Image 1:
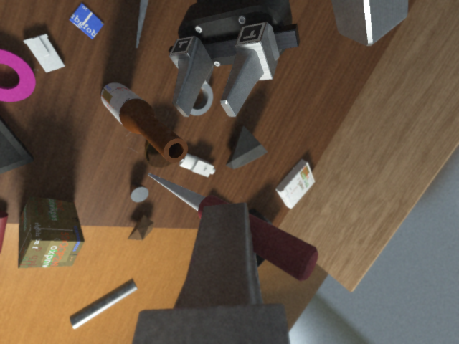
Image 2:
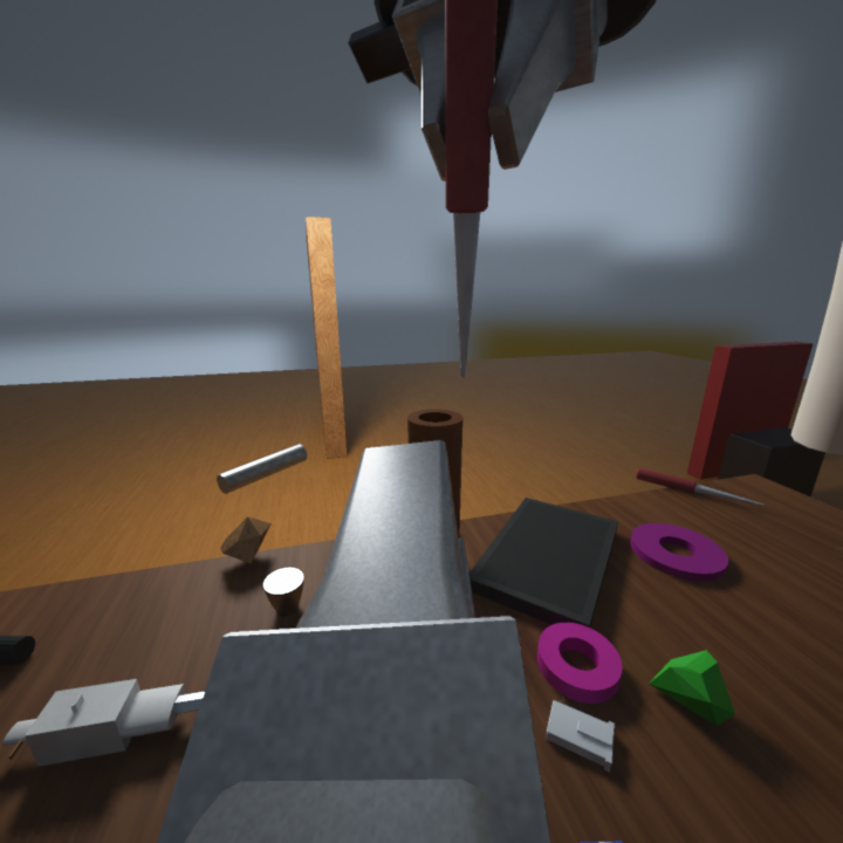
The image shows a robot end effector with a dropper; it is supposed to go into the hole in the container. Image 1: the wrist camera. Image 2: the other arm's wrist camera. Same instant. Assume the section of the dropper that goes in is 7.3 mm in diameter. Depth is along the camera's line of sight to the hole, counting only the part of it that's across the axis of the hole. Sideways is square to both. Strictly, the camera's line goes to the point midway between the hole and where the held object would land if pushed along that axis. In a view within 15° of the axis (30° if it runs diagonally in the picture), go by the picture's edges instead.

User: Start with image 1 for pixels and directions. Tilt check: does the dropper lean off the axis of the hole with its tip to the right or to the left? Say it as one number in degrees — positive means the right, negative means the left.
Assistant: -12.7
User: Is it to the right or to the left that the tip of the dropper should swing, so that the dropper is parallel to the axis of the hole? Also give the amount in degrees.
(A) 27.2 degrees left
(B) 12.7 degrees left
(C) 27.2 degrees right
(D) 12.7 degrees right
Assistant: D
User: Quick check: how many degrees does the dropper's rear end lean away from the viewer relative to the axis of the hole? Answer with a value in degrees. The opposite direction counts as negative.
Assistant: -1.2
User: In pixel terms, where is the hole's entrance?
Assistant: (176, 150)
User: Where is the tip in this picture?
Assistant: (149, 174)
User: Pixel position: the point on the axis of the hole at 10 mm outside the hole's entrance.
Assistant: (183, 157)
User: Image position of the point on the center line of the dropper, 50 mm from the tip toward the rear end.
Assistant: (210, 208)
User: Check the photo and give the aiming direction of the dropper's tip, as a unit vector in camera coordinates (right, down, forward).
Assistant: [-0.72, -0.28, 0.63]
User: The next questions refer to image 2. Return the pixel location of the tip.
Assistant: (463, 376)
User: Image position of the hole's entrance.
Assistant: (435, 417)
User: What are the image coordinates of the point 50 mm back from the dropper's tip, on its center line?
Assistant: (466, 202)
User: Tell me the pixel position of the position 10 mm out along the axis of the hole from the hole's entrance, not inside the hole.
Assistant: (435, 383)
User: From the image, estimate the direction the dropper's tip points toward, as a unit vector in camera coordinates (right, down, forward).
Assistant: [0.03, 0.86, 0.52]
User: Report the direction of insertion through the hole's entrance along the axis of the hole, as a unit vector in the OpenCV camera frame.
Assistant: [0.00, 0.95, 0.32]
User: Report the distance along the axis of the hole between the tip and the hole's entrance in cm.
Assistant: 0.77 cm
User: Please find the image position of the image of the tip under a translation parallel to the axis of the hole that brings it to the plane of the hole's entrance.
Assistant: (462, 399)
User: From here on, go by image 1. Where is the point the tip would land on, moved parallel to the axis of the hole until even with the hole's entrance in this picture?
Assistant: (144, 168)
